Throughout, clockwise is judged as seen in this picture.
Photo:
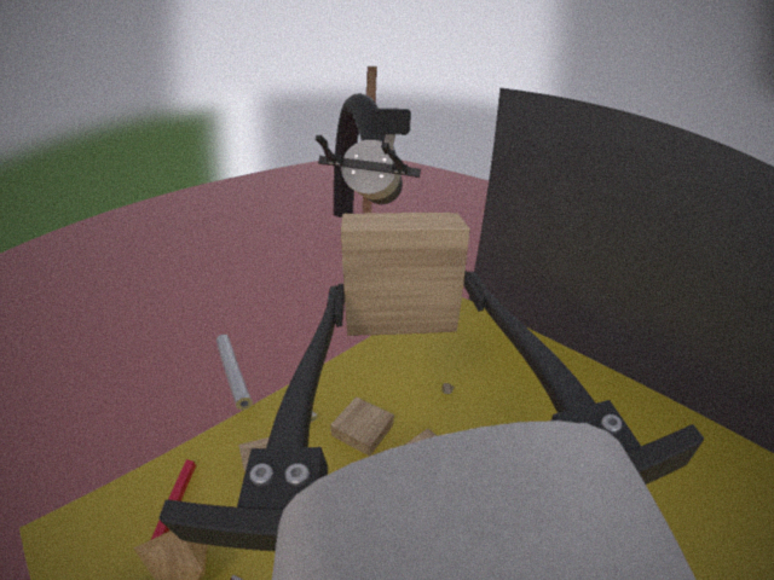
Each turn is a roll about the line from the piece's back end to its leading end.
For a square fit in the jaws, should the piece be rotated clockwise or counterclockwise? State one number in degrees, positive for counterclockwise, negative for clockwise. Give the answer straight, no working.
5
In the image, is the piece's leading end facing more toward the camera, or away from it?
Away
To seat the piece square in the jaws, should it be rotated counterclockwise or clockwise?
Counterclockwise
